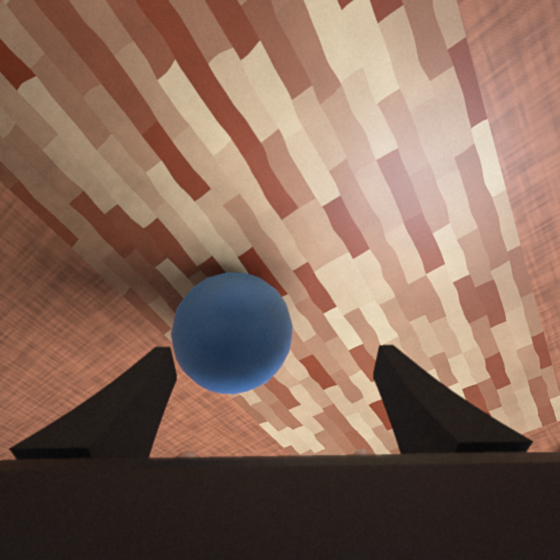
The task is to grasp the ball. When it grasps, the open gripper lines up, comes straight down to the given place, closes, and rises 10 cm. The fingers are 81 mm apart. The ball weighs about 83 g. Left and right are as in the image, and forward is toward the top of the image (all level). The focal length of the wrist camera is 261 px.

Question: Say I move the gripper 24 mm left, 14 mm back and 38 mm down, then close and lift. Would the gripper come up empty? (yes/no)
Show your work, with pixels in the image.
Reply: Open fingertips: [159, 332] and [305, 331]
Their height above the table: 32 mm
Way in: clear.
The fingers overlap it by 32 mm from their tips.
Width at the pads: 63 mm
Once gripped, the pads press on it head-on.
Weight: about 83 g
Center of mass: [234, 330], 1 mm horizontally from the middle of where it's gripped
The pads can hold that.
Answer: no
